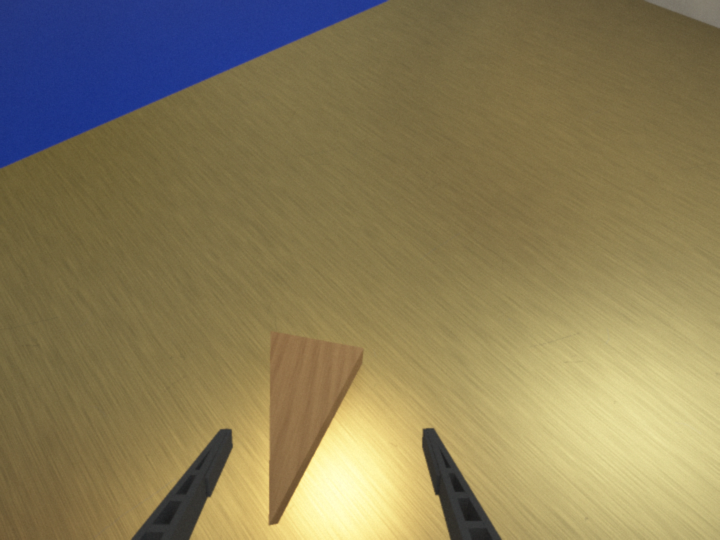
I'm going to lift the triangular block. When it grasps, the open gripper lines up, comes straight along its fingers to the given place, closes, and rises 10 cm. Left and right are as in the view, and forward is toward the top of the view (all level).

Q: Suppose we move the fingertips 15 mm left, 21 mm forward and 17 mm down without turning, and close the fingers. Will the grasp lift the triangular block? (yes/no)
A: no

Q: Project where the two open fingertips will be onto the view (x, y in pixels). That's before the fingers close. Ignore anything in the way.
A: (219, 401) and (386, 401)

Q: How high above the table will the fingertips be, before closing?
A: 38 mm

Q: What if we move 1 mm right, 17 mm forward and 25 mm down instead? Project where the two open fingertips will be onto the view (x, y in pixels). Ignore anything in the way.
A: (250, 412) and (413, 412)

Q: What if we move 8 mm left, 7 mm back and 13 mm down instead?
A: (219, 458) and (402, 457)

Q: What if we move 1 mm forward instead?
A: (232, 436) and (421, 435)
